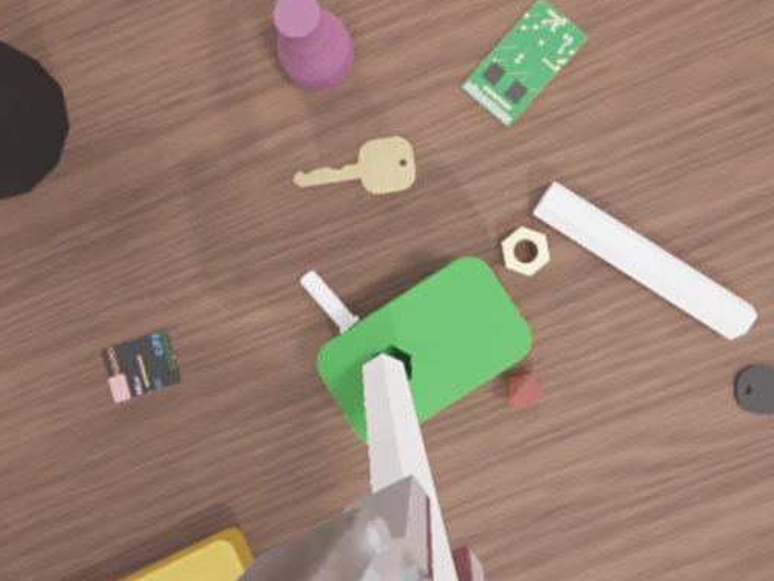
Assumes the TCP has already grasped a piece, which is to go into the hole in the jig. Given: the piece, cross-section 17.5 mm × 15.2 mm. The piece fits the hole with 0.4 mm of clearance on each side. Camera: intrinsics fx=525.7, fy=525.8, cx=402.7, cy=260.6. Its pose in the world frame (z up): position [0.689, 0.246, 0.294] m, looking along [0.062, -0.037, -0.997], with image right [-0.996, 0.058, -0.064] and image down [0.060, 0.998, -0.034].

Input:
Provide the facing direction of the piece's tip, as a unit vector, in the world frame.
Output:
[0.15, -0.28, -0.95]
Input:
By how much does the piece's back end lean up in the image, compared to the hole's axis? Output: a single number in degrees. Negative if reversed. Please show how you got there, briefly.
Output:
Tip at (383, 375)
50 mm back along its center line: (395, 451)
If it were straight, that would be at (365, 406)
The difference has a component of 46.8 px down in the image
At about 3.45 px/mm, that's 46.8 / 3.45 = 13.6 mm
Its back end leans asin(13.6 / 50) = 16° that way, so its tip points up in the image
Answer: -16
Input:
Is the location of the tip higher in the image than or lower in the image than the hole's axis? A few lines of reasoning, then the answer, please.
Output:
Tip at (383, 375), hole at (392, 367)
Gap along the axis ≈ 7.4 mm
Pushed straight in, it lands at (385, 371)
Its miss has a component of 4.3 px down in the image
Scale that way ≈ 2.52 px/mm
Offset = 4.3 / 2.52 = 1.7 mm
Answer: Lower
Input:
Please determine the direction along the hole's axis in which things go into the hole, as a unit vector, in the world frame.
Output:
[0.00, 0.00, -1.00]
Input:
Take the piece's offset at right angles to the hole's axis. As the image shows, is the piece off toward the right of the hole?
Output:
No
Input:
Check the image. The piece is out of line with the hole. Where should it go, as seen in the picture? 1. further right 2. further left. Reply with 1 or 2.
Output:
1
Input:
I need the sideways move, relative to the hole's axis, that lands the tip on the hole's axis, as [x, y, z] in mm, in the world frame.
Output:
[-3.0, -1.5, 0.0]
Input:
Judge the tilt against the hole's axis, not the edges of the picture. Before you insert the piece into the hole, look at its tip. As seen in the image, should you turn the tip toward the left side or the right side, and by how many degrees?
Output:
The right side, 10 degrees
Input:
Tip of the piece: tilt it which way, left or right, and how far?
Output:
10° to the right
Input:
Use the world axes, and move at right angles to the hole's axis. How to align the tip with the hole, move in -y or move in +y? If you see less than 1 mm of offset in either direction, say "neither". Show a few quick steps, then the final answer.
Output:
Move right ≈ 2.9 mm, along [-1.00, 0.06, 0.00]
Move down in the image ≈ -1.7 mm, along [0.06, 1.00, 0.00]
y: 2.9 × 0.06 + -1.7 × 1.0 = -1.5 mm
Answer: -y
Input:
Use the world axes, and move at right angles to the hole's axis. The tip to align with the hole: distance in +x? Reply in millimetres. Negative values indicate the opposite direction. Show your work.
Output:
Move right ≈ 2.9 mm, along [-1.00, 0.06, 0.00]
Move down in the image ≈ -1.7 mm, along [0.06, 1.00, 0.00]
x: 2.9 × -1.0 + -1.7 × 0.06 = -3.0 mm
Answer: -3.0
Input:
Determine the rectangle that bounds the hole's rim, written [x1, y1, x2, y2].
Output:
[372, 345, 412, 389]
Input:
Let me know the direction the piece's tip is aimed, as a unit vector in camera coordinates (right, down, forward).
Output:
[-0.11, -0.24, 0.96]
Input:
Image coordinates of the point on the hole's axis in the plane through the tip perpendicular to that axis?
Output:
(390, 370)
